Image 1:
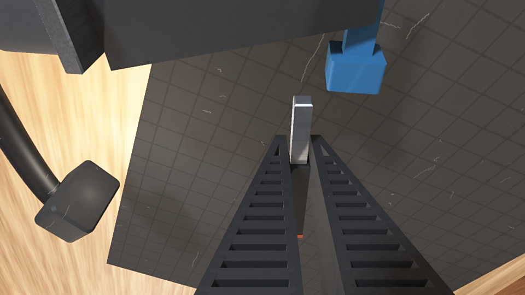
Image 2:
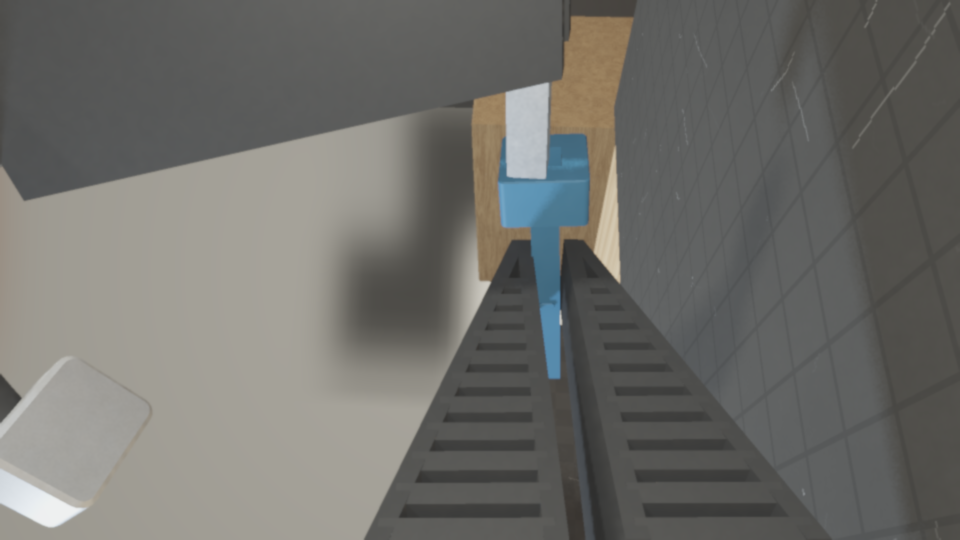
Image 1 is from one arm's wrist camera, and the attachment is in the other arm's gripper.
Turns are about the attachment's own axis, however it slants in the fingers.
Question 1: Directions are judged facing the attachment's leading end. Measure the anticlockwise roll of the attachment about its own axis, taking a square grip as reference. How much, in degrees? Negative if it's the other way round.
-4
